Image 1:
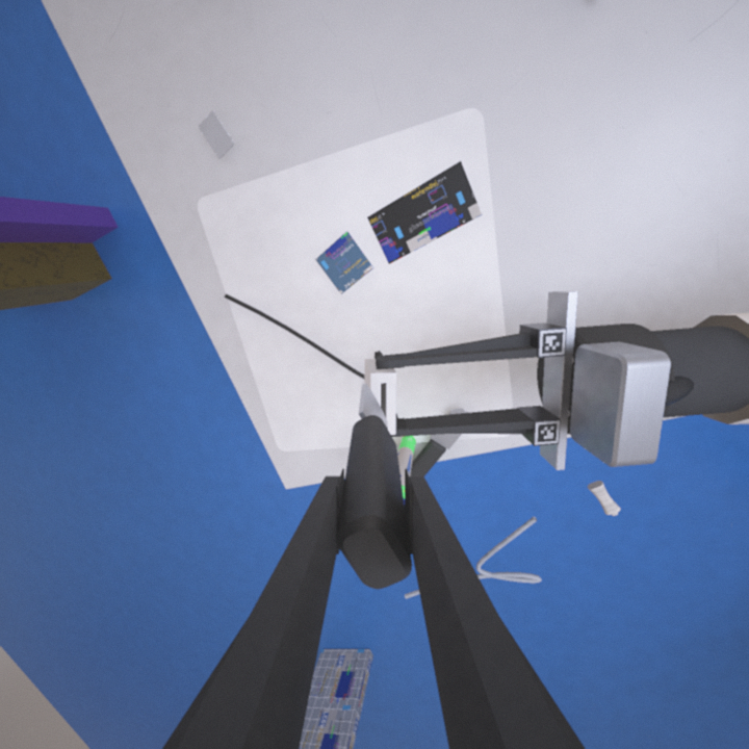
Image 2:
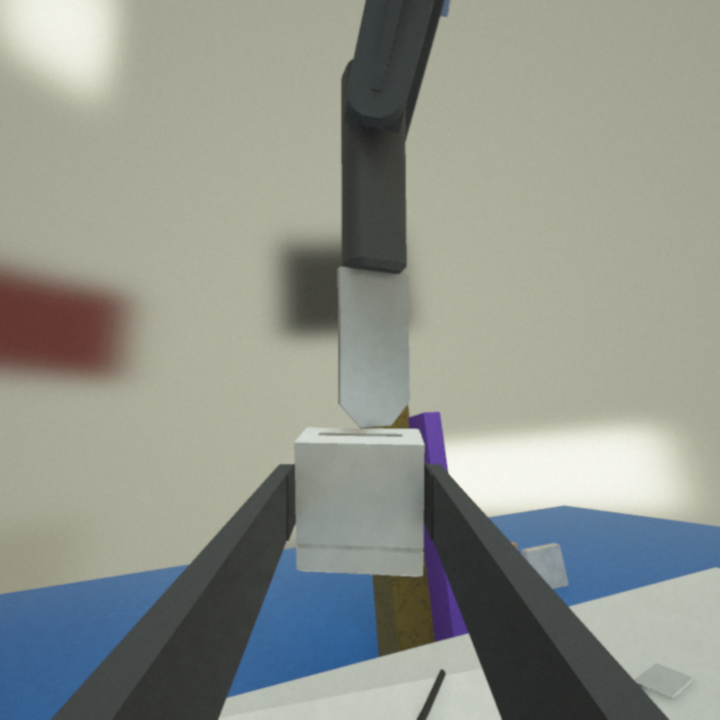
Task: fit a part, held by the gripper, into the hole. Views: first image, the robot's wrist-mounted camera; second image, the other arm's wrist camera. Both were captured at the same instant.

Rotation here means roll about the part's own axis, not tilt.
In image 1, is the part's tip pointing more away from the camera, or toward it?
away
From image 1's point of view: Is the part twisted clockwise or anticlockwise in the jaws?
anticlockwise
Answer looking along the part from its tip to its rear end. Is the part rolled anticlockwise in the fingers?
no
